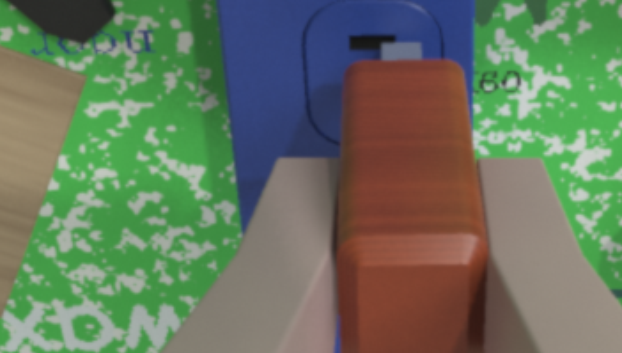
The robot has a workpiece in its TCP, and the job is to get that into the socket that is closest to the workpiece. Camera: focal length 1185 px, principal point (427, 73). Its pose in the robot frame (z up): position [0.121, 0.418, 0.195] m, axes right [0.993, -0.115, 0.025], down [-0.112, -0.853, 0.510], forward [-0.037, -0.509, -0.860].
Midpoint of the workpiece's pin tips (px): (401, 79)
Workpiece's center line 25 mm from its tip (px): (405, 167)
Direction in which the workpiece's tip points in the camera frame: [-0.04, -0.51, 0.86]
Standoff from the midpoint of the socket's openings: 1.2 mm
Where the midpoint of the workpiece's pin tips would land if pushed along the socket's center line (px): (401, 76)
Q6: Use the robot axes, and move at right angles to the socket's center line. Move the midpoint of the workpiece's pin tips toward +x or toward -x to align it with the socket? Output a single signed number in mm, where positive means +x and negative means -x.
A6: -4.5
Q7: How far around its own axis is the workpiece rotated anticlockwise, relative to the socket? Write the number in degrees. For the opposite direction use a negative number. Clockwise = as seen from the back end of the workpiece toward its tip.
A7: -1
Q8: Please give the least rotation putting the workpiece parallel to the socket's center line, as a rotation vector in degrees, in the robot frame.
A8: [0, -1, 0]
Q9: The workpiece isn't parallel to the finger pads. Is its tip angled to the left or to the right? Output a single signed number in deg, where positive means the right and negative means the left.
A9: -2
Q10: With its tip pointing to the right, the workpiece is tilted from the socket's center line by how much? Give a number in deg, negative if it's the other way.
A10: -1
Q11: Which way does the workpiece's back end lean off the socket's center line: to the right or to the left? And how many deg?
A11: 1° right
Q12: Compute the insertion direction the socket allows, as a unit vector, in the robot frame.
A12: [0.00, 0.00, -1.00]
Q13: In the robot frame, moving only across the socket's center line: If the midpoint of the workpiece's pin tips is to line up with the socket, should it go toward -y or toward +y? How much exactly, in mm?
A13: 0.5 mm +y
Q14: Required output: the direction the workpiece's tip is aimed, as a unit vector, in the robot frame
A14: [-0.02, 0.00, -1.00]
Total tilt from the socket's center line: 1°
